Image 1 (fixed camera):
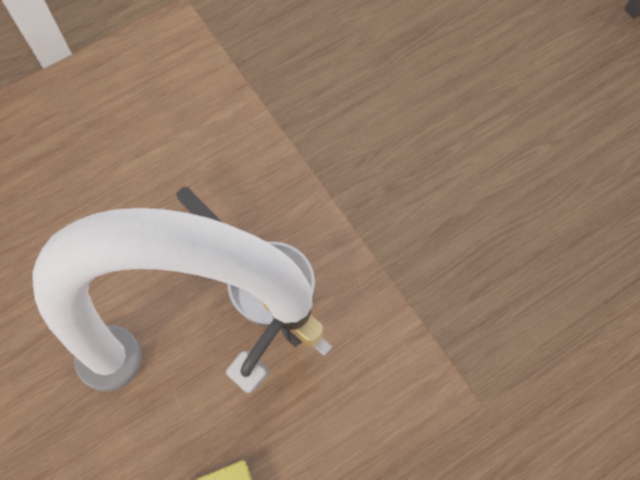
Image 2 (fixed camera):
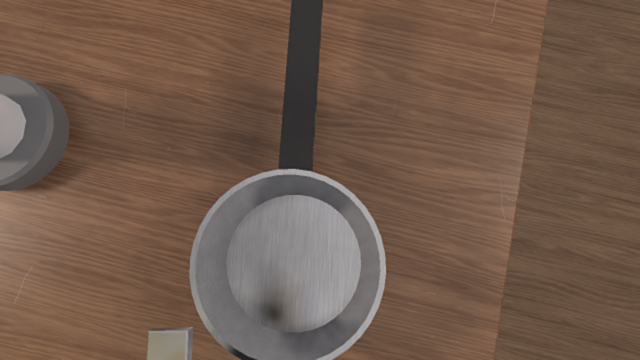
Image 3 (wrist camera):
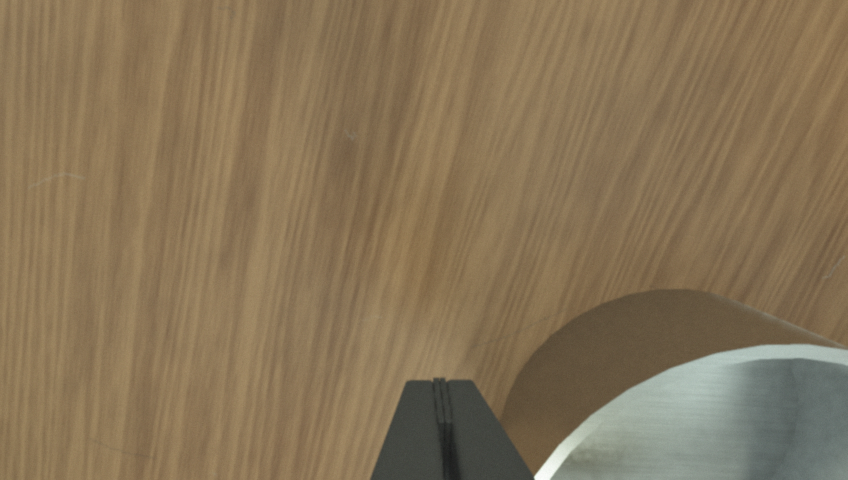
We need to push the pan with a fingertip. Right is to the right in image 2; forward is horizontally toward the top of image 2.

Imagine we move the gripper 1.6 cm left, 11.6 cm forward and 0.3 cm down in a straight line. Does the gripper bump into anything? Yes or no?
Yes
